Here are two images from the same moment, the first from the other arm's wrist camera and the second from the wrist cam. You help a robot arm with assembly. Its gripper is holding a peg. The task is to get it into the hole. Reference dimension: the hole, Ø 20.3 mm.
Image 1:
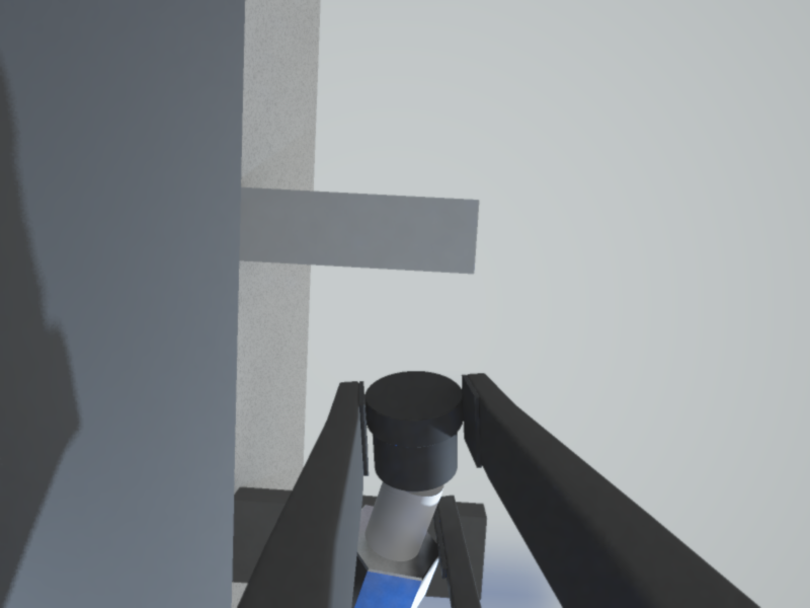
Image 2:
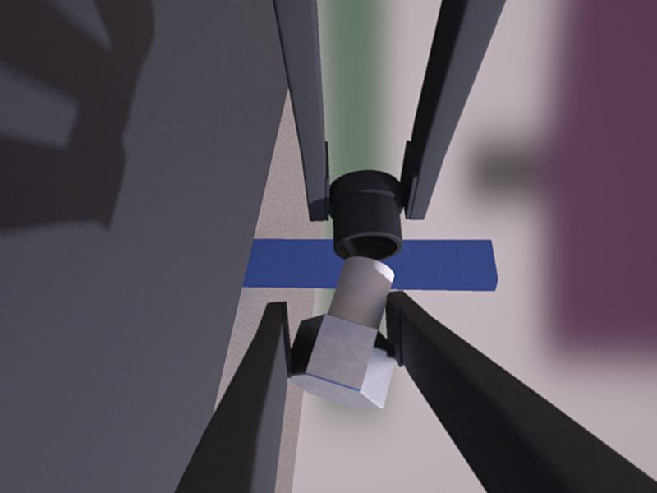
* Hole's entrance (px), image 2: (368, 248)
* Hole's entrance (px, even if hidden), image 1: (415, 465)
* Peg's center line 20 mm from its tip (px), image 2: (352, 322)
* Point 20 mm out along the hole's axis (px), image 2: (371, 303)
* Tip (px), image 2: (368, 269)
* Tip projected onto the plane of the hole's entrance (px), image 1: (415, 458)
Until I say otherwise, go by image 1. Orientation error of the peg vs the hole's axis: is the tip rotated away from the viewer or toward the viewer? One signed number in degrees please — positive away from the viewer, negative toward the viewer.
1
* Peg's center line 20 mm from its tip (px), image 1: (396, 528)
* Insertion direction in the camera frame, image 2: [-0.02, -0.90, 0.44]
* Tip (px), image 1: (415, 476)
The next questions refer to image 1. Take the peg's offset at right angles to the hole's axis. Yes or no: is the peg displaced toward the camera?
No
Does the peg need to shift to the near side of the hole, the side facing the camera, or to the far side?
near
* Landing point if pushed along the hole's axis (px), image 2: (367, 253)
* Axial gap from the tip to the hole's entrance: 0.64 cm
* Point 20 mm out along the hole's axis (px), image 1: (417, 521)
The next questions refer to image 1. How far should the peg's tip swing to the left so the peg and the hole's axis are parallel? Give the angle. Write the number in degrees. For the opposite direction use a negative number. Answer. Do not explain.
19
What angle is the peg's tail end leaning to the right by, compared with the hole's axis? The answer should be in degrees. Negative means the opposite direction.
-19
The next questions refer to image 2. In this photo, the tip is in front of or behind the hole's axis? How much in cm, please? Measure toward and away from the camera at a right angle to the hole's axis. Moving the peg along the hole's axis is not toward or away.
0.34 cm behind
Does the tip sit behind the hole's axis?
Yes
